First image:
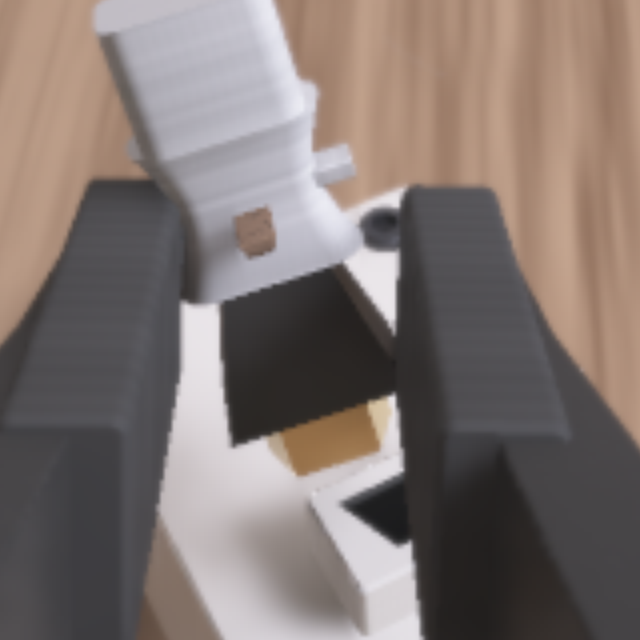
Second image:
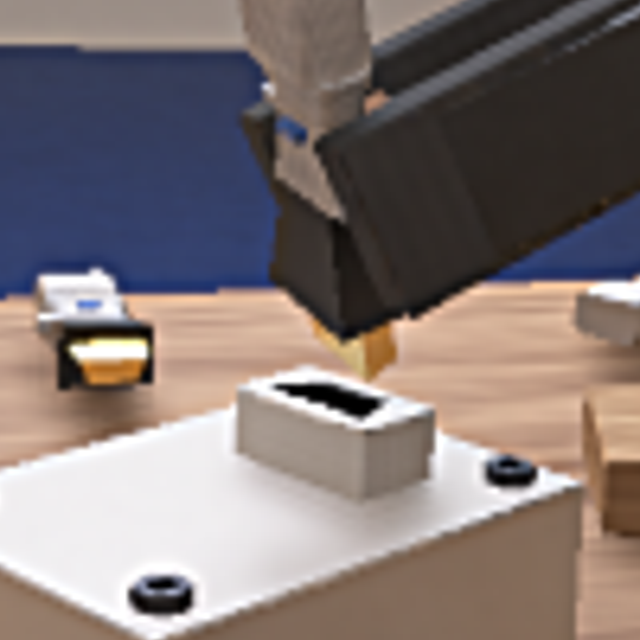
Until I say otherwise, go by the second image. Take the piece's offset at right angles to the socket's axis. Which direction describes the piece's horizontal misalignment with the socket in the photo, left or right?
Right
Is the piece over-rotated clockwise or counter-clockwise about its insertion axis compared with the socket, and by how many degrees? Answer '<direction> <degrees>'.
clockwise 16
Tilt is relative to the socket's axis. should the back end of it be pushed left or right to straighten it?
right
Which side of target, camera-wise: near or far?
Near.
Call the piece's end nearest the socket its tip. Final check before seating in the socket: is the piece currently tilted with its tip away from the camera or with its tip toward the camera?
It is tilted with its tip 18° away from the camera.
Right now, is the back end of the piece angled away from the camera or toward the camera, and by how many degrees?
Toward the camera, 18 degrees
